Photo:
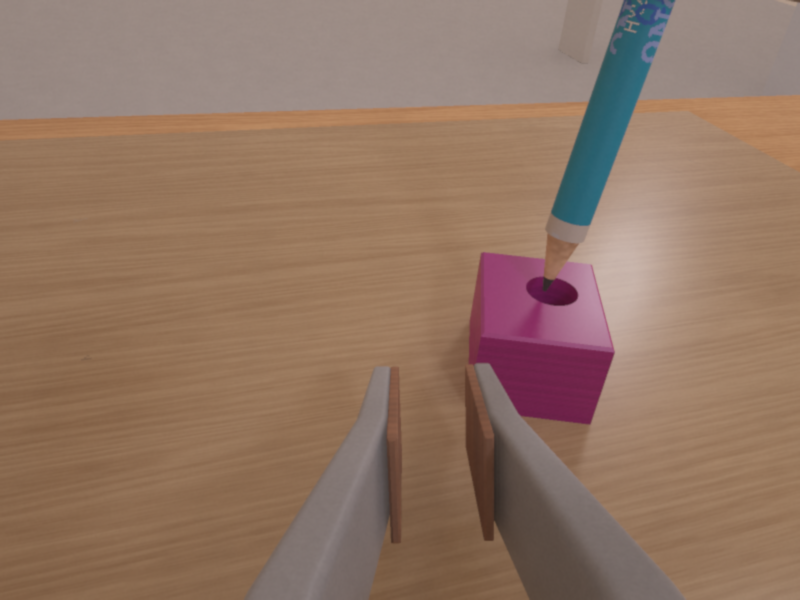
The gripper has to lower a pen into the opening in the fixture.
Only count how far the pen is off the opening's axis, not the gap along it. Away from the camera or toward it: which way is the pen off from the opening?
toward
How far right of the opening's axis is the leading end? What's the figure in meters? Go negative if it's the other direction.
-0.0021
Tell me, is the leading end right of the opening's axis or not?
No
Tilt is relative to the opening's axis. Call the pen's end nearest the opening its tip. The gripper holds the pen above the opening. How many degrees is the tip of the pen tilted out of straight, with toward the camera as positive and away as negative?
+8.6°
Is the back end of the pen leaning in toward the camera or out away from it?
away
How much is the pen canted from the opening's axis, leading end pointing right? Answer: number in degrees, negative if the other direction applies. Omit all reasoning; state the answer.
-5.6
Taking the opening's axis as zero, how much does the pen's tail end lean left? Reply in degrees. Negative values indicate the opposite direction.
-5.6
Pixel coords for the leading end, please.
(544,290)
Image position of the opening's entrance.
(552,290)
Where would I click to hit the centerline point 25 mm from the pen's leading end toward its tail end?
(574,207)
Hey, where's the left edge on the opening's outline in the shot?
(526,284)
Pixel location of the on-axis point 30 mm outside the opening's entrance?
(575,194)
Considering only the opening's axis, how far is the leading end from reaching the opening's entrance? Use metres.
0.0015 m
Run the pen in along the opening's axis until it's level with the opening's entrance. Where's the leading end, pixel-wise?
(543,294)
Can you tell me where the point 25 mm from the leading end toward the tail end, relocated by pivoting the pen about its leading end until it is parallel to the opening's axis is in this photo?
(563,210)
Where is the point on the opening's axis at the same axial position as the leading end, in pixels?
(553,286)
